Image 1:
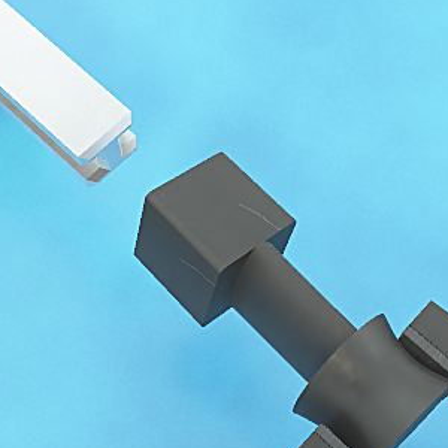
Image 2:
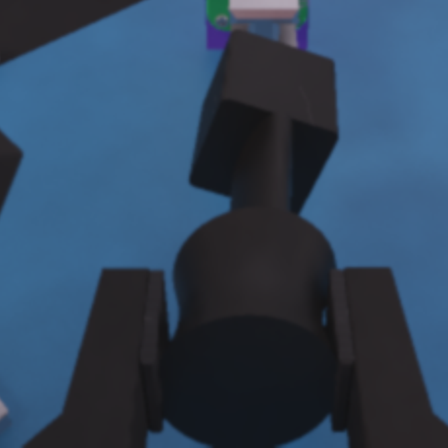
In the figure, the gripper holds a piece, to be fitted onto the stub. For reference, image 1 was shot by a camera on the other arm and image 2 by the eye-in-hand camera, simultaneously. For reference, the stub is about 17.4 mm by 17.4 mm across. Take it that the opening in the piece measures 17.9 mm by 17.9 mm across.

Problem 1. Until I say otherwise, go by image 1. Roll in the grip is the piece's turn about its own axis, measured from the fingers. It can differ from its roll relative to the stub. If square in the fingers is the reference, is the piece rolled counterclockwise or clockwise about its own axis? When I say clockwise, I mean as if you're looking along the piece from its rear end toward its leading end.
Clockwise
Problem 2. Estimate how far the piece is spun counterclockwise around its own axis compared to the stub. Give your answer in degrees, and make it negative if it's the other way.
-19
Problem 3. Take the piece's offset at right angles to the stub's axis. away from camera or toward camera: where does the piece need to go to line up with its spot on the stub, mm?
away from camera, 4.5 mm
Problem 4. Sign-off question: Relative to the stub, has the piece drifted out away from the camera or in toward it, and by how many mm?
In toward the camera, 4.5 mm
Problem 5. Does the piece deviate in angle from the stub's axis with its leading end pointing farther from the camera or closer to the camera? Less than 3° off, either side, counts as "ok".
Farther
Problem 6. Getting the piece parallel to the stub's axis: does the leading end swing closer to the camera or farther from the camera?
Closer
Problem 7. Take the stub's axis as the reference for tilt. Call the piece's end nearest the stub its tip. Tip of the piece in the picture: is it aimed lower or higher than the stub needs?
higher
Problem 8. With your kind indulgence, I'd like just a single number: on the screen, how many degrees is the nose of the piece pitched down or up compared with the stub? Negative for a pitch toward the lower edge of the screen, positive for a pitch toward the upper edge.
+3°
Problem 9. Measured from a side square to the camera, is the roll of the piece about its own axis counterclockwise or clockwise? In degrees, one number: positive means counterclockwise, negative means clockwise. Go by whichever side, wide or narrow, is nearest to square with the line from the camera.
-33
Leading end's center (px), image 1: [177, 203]
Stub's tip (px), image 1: [114, 154]
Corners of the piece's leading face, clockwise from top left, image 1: [144, 193], [224, 148], [205, 212], [132, 257]
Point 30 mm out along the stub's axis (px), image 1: [199, 231]
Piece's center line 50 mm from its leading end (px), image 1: [327, 352]
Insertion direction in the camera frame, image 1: [-0.72, -0.63, 0.28]
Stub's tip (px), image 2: [263, 41]
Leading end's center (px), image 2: [267, 84]
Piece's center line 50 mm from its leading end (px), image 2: [254, 260]
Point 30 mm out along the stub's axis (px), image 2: [266, 122]
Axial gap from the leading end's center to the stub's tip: 22.6 mm
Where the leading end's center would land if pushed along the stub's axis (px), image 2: [264, 26]
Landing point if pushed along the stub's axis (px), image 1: [112, 145]
